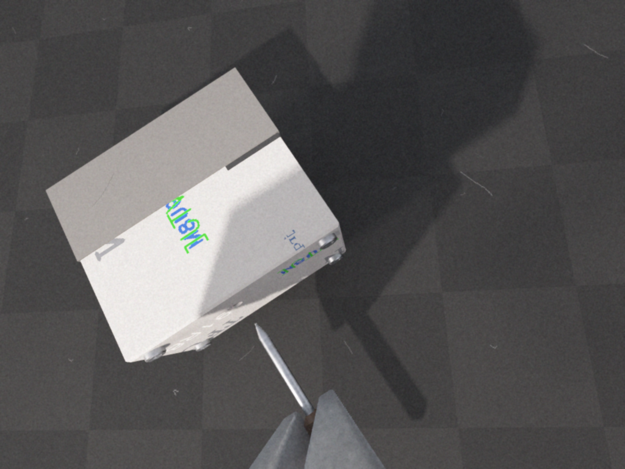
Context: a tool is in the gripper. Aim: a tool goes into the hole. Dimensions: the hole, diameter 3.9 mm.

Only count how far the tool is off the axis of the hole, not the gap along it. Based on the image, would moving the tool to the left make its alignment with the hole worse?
No

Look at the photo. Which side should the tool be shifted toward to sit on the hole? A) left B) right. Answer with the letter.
A

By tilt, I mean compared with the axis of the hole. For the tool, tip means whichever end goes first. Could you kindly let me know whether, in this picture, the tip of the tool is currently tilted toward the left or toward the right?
The tip is tilted toward the left.

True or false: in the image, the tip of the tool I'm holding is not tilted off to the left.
False
